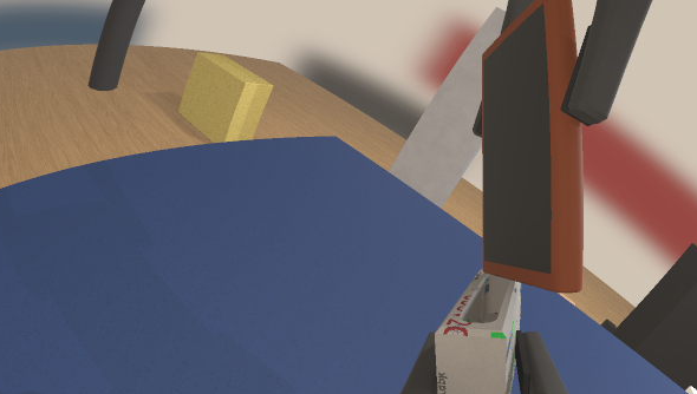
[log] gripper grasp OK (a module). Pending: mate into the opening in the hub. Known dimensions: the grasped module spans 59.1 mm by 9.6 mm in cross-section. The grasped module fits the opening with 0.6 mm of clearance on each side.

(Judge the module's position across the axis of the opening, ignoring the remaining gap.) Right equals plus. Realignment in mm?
-11.4 mm
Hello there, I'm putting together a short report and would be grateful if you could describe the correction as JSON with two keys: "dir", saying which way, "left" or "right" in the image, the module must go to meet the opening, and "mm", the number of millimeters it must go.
{"dir": "left", "mm": 11.4}
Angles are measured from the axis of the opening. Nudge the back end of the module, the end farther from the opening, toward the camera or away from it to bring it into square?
Toward the camera
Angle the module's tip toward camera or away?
away
